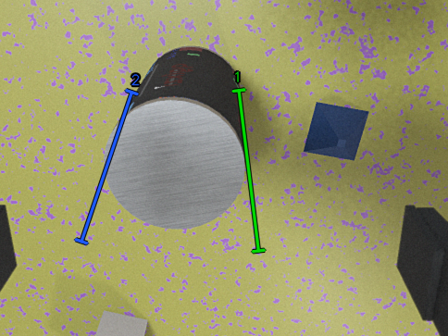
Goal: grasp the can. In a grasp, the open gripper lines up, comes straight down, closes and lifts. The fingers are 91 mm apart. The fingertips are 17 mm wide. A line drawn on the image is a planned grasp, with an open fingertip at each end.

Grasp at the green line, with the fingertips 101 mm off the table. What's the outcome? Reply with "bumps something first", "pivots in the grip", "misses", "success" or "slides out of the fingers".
slides out of the fingers
